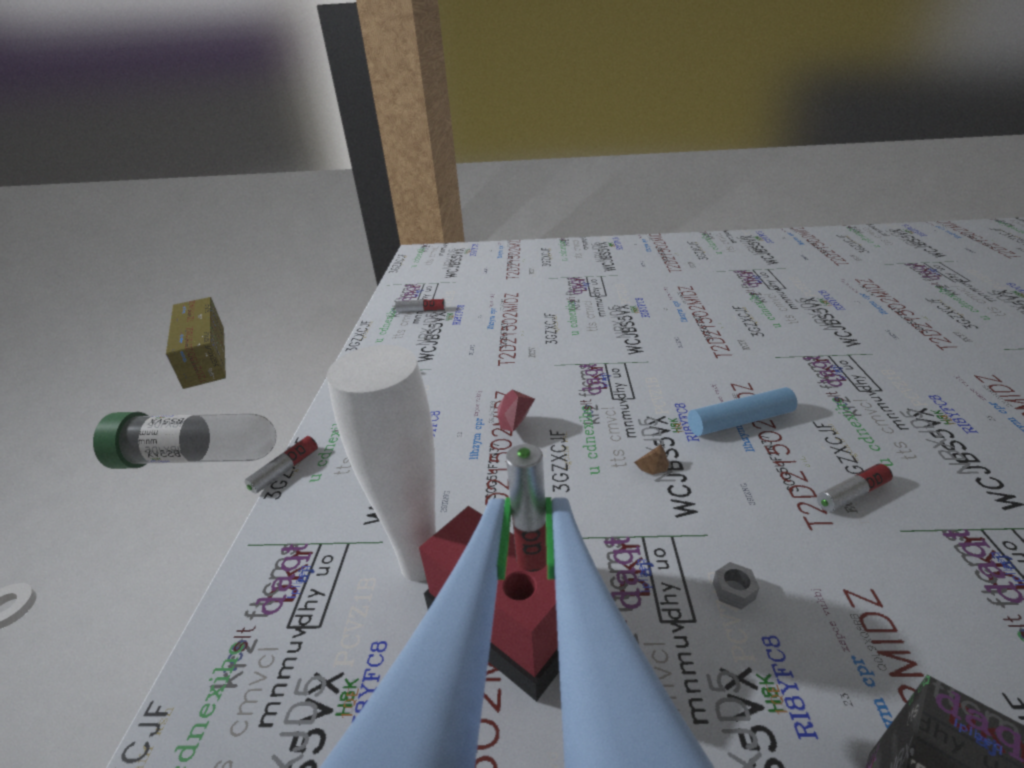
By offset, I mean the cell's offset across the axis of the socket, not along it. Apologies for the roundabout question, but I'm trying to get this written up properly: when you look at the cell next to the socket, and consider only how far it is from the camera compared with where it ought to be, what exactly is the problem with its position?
It's too close to the camera

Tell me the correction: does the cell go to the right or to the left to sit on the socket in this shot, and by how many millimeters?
To the left, 5.1 millimeters

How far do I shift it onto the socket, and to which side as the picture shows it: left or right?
5.1 mm to the left

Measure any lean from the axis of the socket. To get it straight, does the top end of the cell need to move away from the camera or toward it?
Toward

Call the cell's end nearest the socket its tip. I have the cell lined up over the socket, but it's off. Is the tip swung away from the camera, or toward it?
Toward the camera.

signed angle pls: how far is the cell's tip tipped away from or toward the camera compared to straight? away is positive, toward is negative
-2°
